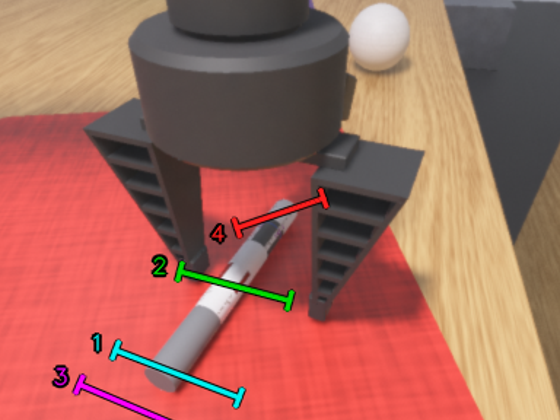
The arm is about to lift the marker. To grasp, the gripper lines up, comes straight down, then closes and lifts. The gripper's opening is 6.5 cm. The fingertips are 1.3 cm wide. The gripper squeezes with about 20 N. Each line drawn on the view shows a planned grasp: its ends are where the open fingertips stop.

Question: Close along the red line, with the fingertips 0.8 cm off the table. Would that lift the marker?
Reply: No.
